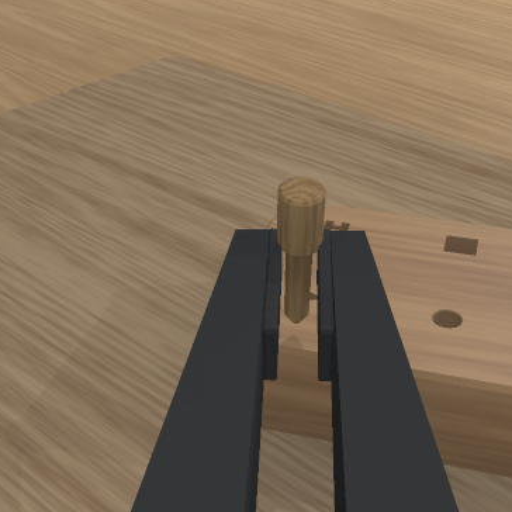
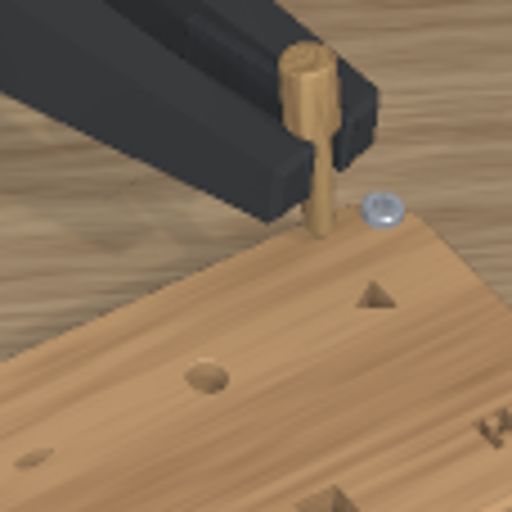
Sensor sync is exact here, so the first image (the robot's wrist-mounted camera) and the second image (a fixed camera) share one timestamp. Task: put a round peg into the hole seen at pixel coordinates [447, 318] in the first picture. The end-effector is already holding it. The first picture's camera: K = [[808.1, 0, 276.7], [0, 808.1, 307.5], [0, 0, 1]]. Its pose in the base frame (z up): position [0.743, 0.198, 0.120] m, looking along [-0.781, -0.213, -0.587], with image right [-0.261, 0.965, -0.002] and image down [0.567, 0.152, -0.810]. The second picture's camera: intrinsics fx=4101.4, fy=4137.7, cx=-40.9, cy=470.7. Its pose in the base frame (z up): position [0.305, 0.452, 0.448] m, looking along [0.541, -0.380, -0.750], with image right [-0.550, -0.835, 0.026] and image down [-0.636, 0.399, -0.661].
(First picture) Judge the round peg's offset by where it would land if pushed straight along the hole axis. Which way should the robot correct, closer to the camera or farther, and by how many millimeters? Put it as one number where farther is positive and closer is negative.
+8.3 mm
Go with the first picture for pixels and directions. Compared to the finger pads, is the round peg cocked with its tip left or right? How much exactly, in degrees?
left, 1.2°
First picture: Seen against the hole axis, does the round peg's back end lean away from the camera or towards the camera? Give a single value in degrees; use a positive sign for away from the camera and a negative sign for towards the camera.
-9.9
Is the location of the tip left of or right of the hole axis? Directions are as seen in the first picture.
left
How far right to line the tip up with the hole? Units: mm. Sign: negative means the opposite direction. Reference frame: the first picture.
29.7
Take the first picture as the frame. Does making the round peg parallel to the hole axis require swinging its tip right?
yes
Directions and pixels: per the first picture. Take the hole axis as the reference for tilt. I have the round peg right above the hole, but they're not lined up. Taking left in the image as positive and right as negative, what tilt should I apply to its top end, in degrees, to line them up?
2.3°
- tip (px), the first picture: [296, 321]
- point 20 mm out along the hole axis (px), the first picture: [460, 232]
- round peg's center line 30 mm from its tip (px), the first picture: [301, 200]
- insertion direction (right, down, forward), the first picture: [0.00, 0.81, 0.59]
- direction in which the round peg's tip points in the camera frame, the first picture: [-0.01, 0.69, 0.72]
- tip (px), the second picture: [320, 237]
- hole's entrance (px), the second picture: [207, 376]
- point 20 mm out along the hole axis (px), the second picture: [217, 277]
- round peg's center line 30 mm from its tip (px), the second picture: [308, 71]
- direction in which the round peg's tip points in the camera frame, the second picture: [0.12, 0.73, 0.67]
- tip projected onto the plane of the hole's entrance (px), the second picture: [319, 248]
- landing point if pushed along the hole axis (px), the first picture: [295, 330]
